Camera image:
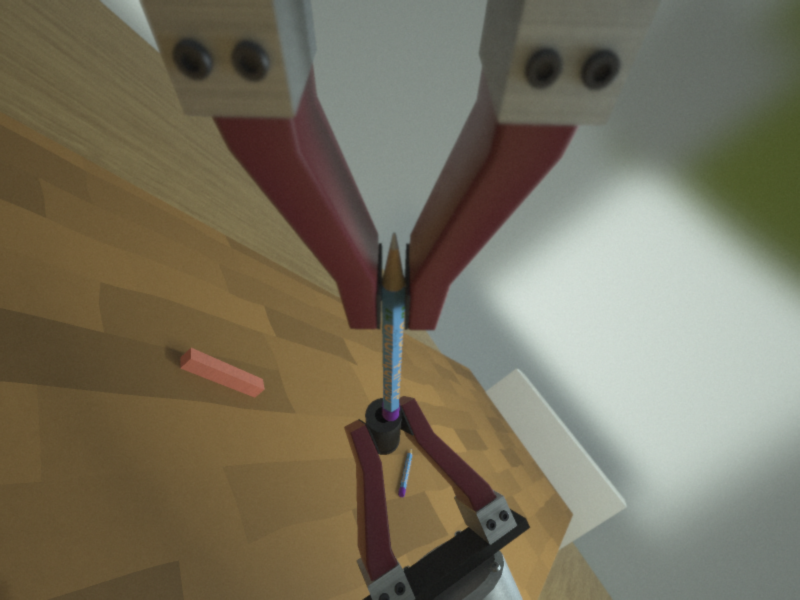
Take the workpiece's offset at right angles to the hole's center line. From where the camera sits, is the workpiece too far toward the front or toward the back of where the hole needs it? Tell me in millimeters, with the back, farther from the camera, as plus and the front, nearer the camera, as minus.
-3 mm
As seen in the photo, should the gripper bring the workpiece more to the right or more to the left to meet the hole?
It should bring it more to the left.
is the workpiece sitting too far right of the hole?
yes
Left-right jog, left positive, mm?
3 mm
